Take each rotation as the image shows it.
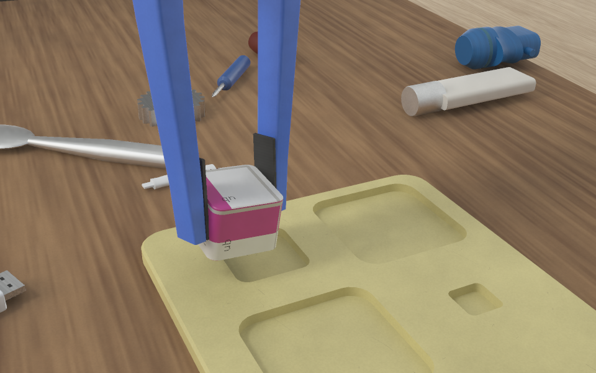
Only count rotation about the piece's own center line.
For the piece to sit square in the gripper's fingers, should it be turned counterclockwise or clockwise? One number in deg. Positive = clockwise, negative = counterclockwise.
-17
